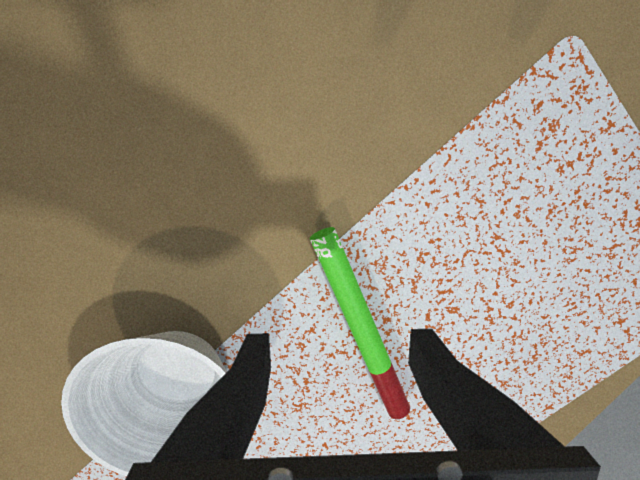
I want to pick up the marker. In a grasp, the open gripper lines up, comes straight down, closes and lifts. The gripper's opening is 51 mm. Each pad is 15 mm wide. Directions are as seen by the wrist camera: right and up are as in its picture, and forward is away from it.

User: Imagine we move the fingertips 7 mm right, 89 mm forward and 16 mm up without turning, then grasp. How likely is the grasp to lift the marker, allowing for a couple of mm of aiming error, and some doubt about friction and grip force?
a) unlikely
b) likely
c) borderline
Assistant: c
